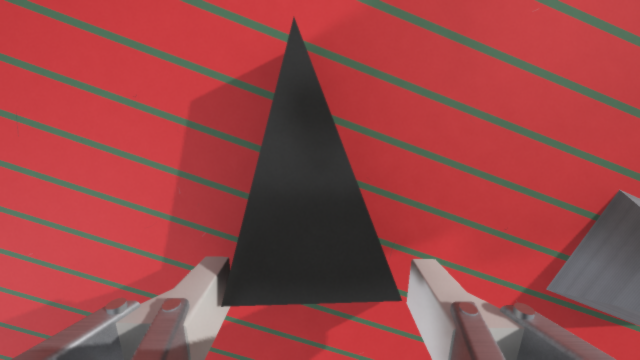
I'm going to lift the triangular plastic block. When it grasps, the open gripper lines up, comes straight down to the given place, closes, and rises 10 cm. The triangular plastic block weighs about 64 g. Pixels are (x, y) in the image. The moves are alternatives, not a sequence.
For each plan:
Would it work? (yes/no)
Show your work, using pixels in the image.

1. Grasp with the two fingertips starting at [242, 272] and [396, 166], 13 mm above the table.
Way in: a finger hits the triangular plastic block at [221, 305].
Answer: no

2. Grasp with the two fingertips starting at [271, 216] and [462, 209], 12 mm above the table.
Way in: a finger hits the triangular plastic block at [237, 266].
Answer: no
